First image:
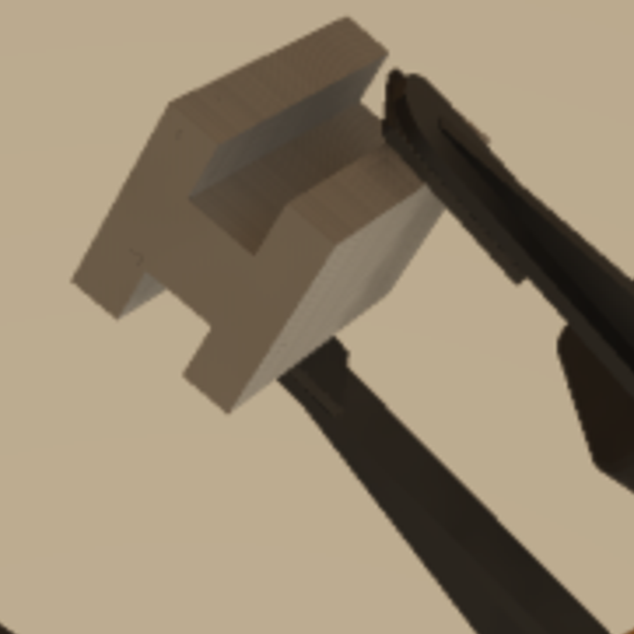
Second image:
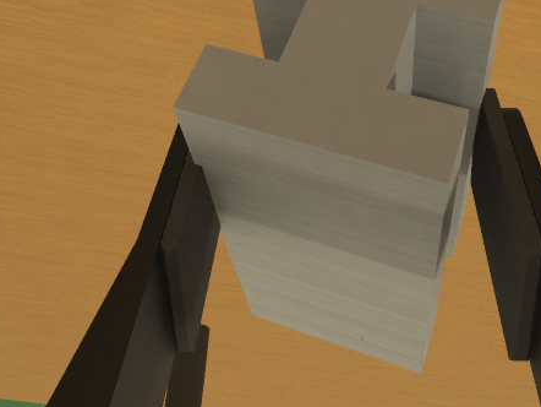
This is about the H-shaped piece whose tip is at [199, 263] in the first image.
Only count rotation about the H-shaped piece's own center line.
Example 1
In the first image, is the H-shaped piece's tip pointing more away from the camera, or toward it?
Toward
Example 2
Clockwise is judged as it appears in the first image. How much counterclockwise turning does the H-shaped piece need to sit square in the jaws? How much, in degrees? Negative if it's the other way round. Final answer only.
-18
